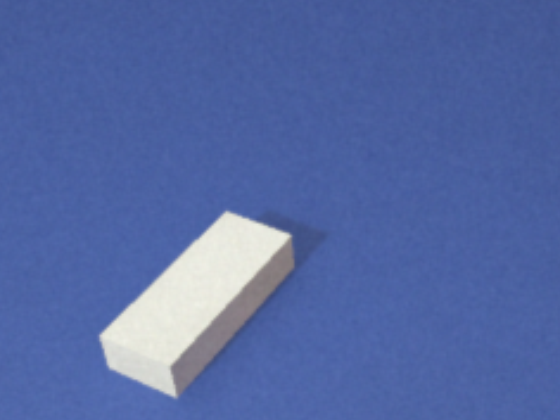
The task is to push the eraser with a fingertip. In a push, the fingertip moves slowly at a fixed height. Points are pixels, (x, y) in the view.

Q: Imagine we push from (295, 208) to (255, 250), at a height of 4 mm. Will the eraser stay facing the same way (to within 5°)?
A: Yes
